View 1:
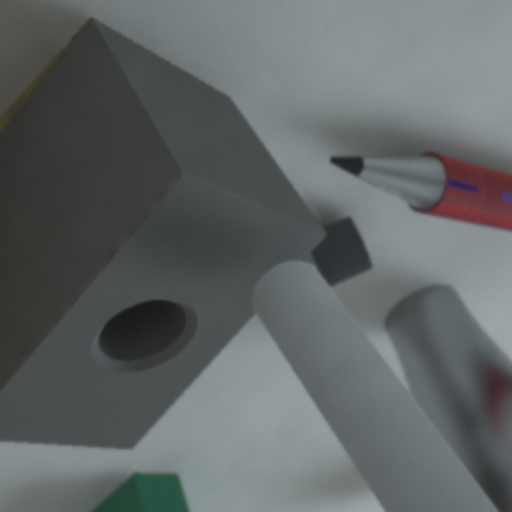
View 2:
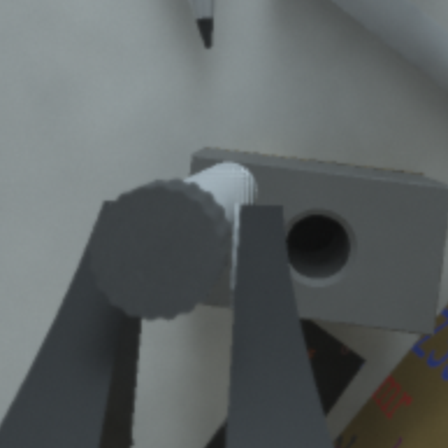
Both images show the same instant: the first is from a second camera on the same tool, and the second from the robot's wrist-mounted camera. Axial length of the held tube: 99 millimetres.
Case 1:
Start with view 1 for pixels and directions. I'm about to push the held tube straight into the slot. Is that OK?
Not yet. Swing the held tube's rear end 2° to the left, pivoting on its tip. Move the held tube 23.5 mm to the left and 2.6 mm away from the viewer. Then guide it straight in.
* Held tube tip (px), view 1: (283, 286)
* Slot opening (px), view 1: (146, 336)
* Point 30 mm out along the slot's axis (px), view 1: (212, 480)
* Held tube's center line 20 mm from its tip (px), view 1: (340, 367)
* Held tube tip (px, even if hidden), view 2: (228, 190)
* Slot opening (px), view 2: (317, 247)
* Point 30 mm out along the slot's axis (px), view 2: (326, 269)
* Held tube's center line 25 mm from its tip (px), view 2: (217, 200)
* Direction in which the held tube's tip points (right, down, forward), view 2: [0.11, -0.02, 0.99]
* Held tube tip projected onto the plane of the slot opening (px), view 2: (229, 188)
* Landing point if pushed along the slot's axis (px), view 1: (269, 263)
